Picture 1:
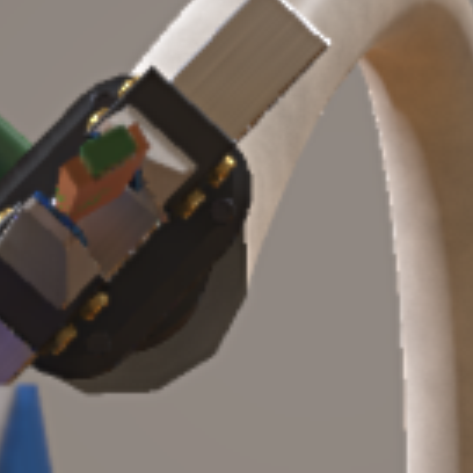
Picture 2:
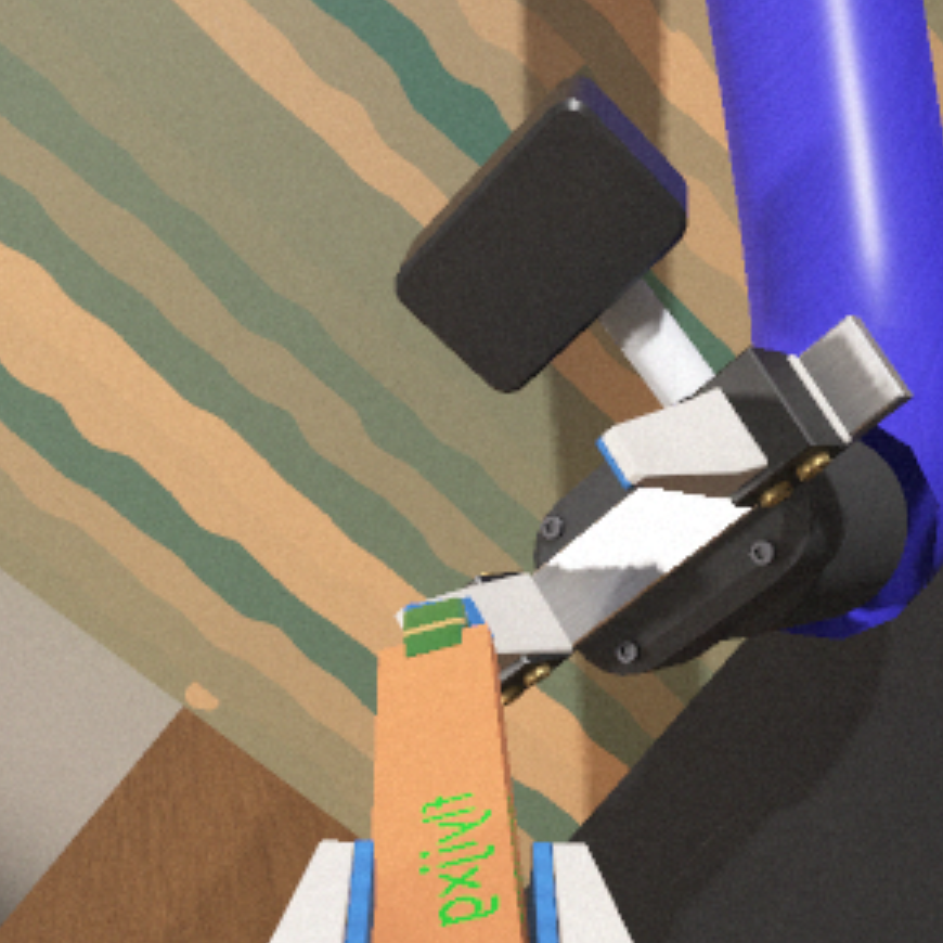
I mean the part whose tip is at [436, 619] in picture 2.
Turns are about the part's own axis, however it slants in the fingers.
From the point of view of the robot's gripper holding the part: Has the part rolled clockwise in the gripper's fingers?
no
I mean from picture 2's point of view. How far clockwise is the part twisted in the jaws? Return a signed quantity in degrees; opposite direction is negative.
-15.7
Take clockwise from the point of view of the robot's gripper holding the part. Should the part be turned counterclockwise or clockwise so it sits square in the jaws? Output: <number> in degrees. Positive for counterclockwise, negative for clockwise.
-15.7
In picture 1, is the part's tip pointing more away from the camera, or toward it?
toward
